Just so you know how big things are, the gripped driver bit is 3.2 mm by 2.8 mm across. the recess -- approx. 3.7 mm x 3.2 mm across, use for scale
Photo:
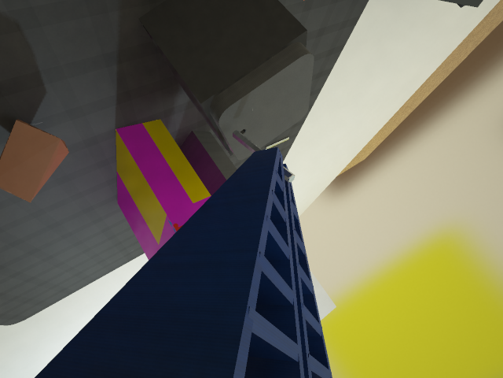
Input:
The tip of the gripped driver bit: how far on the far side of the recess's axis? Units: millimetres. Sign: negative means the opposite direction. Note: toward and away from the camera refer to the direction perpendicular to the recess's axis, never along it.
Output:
-9.3
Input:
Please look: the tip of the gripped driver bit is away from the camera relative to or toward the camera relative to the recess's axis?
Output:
toward
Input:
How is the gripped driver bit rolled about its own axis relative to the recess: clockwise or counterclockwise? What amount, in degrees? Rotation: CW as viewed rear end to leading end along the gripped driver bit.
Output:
Unclear from this view: probably between 36° clockwise and 20° counterclockwise. I'd look again from closer, or from another side.
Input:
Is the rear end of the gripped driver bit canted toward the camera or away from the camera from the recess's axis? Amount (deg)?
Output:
toward, 20°
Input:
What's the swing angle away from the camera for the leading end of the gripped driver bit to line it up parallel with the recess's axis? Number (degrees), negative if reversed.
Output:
-20
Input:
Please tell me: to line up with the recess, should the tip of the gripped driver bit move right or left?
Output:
right
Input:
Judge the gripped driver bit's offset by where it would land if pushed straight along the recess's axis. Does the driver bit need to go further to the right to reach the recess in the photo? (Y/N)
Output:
Y
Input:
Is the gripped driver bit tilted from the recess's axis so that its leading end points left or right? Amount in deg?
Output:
left, 10°
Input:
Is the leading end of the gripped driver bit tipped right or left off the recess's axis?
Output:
left
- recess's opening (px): (242, 132)
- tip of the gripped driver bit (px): (235, 133)
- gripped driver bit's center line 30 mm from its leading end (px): (286, 174)
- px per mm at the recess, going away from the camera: 1.1
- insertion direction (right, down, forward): [-0.56, -0.78, 0.27]
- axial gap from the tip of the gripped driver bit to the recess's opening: 3.0 mm
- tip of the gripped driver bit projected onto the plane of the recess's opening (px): (231, 127)
